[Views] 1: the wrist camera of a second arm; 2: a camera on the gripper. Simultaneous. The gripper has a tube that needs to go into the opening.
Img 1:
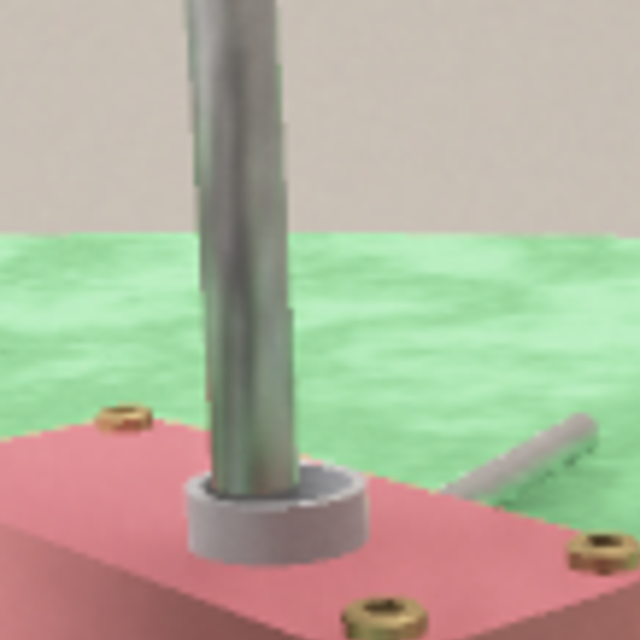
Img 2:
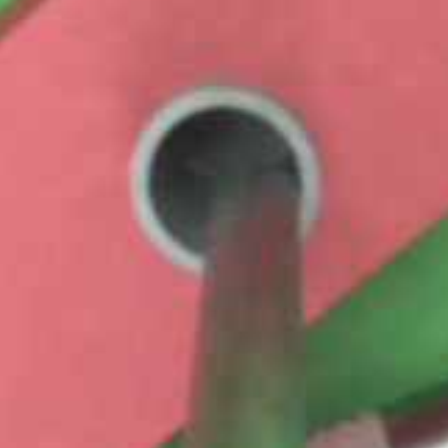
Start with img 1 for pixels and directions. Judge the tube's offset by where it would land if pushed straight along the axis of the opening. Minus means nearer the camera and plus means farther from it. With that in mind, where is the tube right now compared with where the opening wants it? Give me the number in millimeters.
-2.5 mm
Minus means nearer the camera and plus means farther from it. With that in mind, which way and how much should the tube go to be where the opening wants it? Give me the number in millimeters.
+2.5 mm
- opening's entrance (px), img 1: (276, 483)
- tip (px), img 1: (255, 482)
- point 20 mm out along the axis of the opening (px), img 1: (265, 262)
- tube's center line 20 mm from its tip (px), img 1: (244, 258)
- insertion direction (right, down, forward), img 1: [0.06, 0.96, 0.28]
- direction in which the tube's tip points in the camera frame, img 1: [0.06, 0.96, 0.28]
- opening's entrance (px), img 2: (225, 184)
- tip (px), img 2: (255, 207)
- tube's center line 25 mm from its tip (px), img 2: (251, 284)
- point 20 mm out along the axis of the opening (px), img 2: (219, 243)
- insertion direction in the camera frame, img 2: [-0.06, -0.45, 0.89]
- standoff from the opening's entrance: 0.8 mm
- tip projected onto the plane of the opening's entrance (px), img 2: (255, 204)
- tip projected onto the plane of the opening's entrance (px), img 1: (255, 491)
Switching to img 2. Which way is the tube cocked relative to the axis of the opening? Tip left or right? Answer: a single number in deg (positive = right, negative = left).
0
